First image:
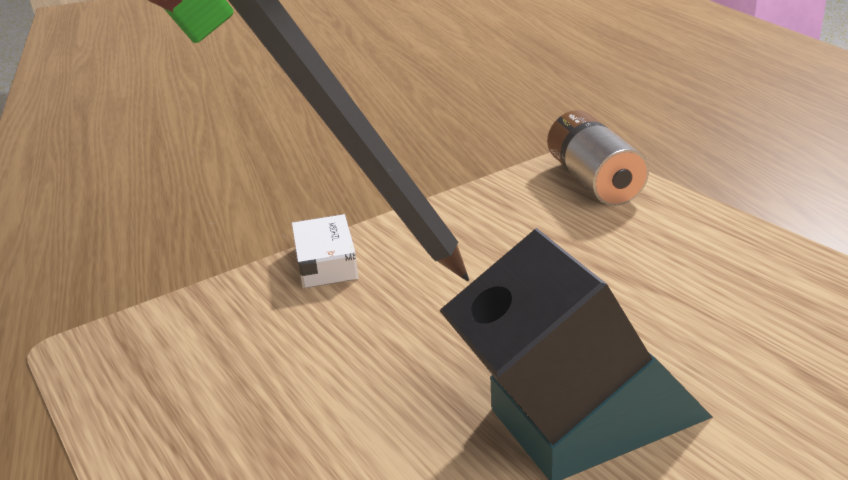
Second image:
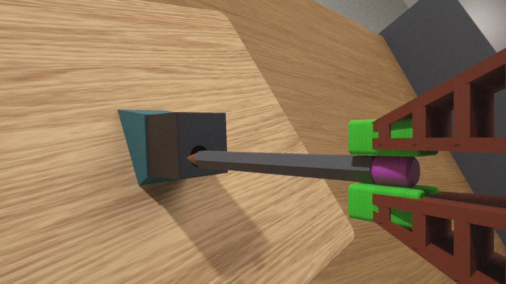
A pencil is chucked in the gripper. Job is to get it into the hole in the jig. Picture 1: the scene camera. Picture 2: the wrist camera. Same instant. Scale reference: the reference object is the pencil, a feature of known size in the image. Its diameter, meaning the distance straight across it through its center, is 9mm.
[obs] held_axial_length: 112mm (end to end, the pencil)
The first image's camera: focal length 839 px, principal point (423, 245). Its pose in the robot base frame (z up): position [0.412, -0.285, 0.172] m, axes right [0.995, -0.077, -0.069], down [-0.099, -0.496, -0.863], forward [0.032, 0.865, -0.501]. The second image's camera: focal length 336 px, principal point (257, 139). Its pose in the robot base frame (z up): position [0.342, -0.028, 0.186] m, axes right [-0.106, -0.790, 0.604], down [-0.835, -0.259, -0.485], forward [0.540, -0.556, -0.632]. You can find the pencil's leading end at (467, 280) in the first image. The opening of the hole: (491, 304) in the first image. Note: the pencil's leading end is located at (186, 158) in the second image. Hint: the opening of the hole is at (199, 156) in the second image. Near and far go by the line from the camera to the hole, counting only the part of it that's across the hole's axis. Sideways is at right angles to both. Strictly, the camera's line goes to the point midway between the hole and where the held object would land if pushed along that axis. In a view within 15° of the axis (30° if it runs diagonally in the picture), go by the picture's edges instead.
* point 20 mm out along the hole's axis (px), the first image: (454, 256)
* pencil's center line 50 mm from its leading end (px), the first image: (367, 149)
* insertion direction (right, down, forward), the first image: [0.50, 0.63, 0.60]
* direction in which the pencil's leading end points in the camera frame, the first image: [0.50, 0.63, 0.60]
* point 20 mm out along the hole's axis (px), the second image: (223, 157)
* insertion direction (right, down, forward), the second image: [-0.71, 0.01, 0.71]
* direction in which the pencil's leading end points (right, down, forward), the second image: [-0.71, 0.01, 0.71]
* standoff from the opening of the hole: 2.9 mm
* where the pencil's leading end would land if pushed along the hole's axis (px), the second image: (183, 158)
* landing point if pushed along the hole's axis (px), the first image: (472, 286)
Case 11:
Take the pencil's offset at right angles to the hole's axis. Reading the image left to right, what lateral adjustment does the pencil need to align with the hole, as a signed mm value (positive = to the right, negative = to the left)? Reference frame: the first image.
+0.9 mm
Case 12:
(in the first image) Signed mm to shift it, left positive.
-0.9 mm
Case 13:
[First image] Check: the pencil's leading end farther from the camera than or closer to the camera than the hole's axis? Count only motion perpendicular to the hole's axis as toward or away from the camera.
farther
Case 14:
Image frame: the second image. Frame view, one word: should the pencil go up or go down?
up
